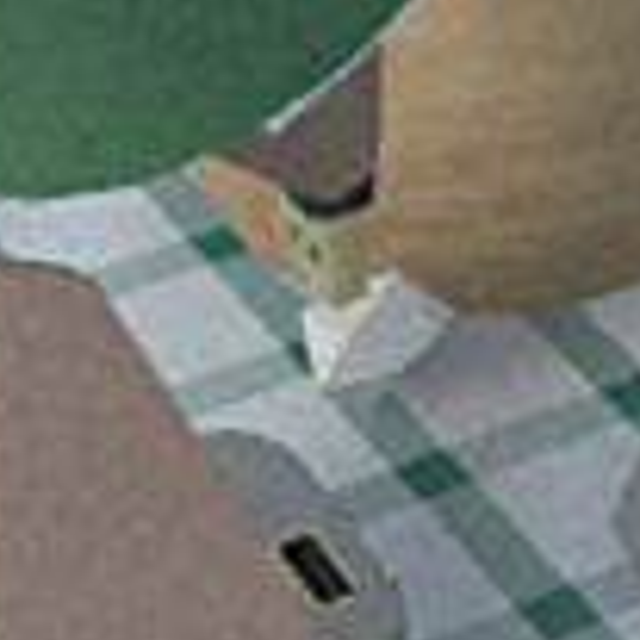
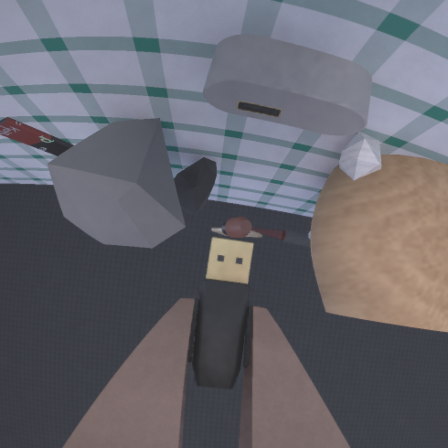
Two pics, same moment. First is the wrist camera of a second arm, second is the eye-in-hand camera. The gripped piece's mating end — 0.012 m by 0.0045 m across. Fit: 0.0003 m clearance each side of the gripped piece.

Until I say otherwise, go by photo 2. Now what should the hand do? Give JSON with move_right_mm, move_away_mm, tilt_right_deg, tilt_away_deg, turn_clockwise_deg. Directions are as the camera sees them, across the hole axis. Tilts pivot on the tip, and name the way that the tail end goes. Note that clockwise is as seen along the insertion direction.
{"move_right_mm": 0.4, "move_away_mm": -4.5, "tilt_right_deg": 0, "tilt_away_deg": 0, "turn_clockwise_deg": 2}
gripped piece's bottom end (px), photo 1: (326, 278)
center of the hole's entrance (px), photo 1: (315, 569)
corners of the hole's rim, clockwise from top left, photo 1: (273, 546), (311, 532), (357, 592), (318, 607)
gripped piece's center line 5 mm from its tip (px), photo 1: (323, 240)
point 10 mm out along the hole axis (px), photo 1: (308, 504)
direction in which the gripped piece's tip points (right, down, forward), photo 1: [0.03, 0.78, 0.63]
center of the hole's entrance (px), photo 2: (259, 109)
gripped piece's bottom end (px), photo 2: (232, 240)
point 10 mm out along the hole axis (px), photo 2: (252, 138)
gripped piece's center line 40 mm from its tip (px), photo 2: (215, 377)
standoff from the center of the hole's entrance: 40.2 mm
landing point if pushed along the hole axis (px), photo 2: (256, 115)
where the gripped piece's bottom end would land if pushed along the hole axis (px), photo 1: (350, 557)
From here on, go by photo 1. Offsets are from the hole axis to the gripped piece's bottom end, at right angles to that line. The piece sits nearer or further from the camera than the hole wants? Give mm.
Further, 1.6 mm.
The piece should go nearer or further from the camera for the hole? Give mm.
Nearer, 1.6 mm.
